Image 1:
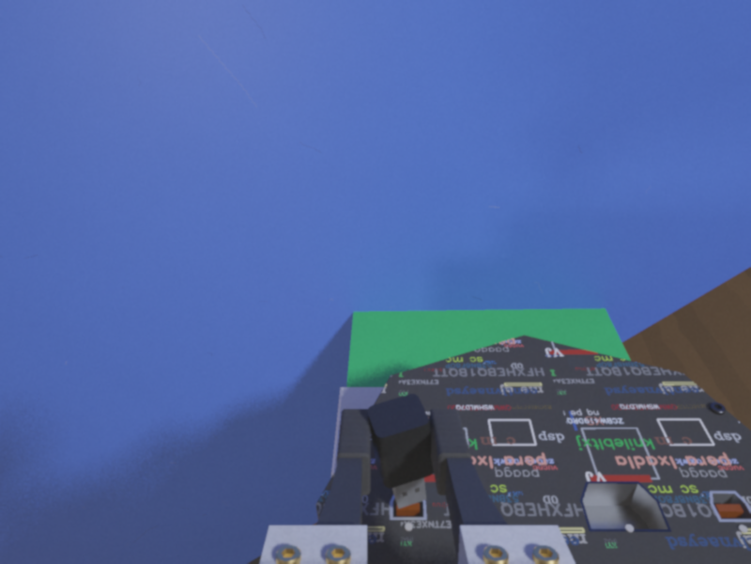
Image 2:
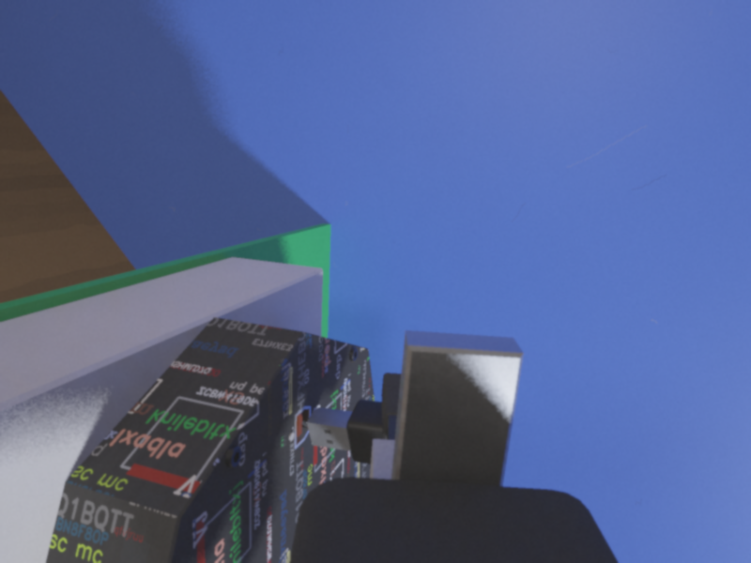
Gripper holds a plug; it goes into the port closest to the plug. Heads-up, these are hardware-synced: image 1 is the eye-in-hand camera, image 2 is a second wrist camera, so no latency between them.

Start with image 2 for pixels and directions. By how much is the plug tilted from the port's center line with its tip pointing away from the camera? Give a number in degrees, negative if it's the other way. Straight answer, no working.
2.0
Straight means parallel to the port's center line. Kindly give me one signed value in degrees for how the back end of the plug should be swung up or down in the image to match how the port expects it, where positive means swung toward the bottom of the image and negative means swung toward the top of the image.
+4.1°
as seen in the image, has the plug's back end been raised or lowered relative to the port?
it's been raised.
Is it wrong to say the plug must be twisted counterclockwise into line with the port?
Yes
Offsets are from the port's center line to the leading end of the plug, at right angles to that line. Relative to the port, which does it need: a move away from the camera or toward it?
toward
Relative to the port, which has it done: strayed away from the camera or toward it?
away
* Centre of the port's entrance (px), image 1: (408, 504)
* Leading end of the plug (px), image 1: (408, 493)
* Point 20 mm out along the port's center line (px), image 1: (407, 459)
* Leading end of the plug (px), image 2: (314, 424)
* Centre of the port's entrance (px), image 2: (302, 424)
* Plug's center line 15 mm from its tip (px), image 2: (366, 431)
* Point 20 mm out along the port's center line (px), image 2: (373, 440)
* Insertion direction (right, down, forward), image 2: [-0.94, -0.12, 0.32]
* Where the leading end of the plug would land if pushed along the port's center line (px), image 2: (305, 422)
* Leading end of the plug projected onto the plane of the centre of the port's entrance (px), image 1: (408, 498)
